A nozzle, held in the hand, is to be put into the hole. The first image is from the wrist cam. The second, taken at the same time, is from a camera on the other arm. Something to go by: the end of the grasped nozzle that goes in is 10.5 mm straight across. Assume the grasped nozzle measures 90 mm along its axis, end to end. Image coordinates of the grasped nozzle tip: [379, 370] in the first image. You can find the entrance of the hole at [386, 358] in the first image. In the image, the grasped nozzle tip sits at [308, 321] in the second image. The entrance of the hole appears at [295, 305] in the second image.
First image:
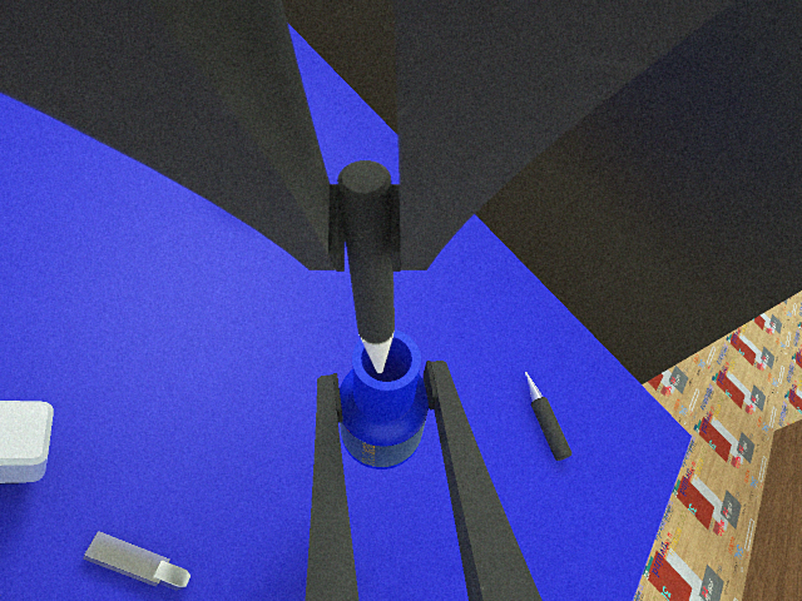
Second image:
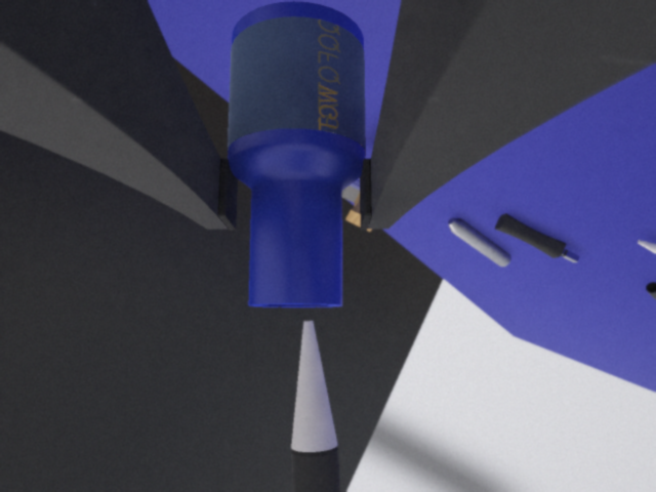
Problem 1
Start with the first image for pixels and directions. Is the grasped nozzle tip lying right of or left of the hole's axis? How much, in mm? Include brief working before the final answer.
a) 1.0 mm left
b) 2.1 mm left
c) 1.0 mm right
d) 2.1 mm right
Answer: Tip at [379, 370], hole at [386, 358]
Gap along the axis ≈ 3.9 mm
Pushed straight in, it lands at [379, 375]
Its miss has a component of 6.2 px left
Scale that way ≈ 3.0 px/mm
Offset = 6.2 / 3.0 = 2.1 mm
Answer: b
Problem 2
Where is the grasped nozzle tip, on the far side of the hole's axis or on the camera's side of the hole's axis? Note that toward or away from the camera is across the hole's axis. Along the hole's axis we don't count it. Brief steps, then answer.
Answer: The first image: tip at [379, 370], hole at [386, 358]
The second image: tip at [308, 321], hole at [295, 305]
Let g be the gap along the axis, d the offset away from the first image's camera, and s the offset to the right in the first image
s ≈ -2.1 mm
In the first image it looks -4.0 mm out along the axis: 0.44 g + 0.9 d + 0.01 s = -4.0
In the second image it looks 3.6 mm out along the axis: 1.0 g + 0.04 d - 0.01 s = 3.6
Solving: g = 3.8 mm, d = -6.3 mm
Answer: Camera's side
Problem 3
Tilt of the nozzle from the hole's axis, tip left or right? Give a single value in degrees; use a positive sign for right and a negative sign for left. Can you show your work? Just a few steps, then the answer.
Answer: Tip at [379, 370]
50 mm back along its center line: [372, 286]
If it were straight, that would be at [384, 286]
The difference has a component of 11.2 px left
At about 3.97 px/mm, that's 11.2 / 3.97 = 2.8 mm
Its back end leans asin(2.8 / 50) = 3° that way, so its tip points right
Answer: 3
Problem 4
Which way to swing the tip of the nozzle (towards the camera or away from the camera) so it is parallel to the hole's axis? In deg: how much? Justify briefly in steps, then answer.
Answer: Tip at [379, 370]
50 mm back along its center line: [372, 286]
If it were straight, that would be at [384, 286]
The difference has a component of 0.8 px towards the camera
At about 3.33 px/mm, that's 0.8 / 3.33 = 0.2 mm
Its back end leans asin(0.2 / 50) = 0° that way
Answer: 0°
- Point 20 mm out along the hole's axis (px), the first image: [388, 329]
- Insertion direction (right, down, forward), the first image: [-0.05, 0.52, 0.85]
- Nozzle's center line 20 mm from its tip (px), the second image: [312, 409]
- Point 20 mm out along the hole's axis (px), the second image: [295, 388]
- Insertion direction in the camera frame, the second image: [0.00, -0.99, 0.16]
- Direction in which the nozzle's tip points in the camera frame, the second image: [-0.06, -0.99, 0.15]
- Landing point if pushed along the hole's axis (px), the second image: [308, 304]
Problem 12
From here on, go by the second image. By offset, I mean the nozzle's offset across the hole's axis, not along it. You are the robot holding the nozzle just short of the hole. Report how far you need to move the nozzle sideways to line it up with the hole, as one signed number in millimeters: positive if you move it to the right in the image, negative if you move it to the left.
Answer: -3.0 mm
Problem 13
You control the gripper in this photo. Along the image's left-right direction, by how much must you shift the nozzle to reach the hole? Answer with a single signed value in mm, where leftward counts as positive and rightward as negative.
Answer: +3.0 mm
